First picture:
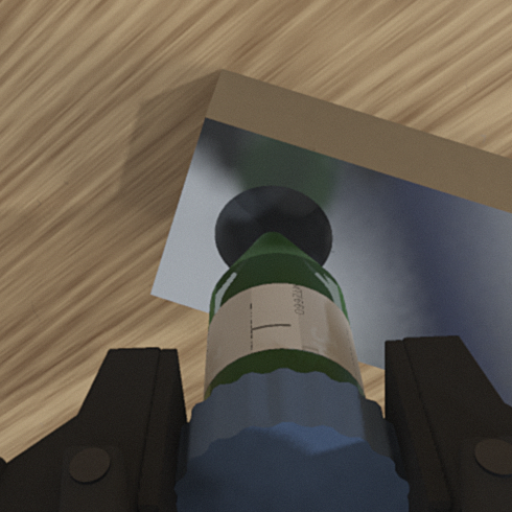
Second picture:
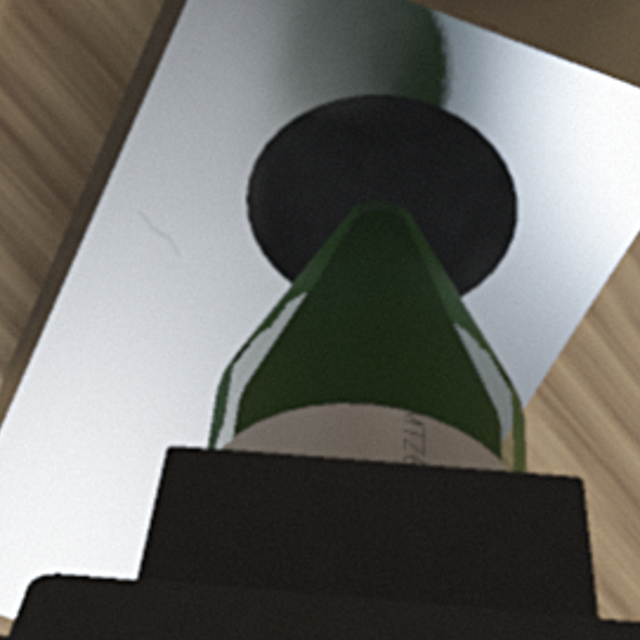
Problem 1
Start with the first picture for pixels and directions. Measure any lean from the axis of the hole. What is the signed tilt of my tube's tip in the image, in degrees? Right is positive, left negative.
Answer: -5°
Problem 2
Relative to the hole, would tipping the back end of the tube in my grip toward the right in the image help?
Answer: No
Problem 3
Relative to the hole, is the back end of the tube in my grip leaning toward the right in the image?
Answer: Yes
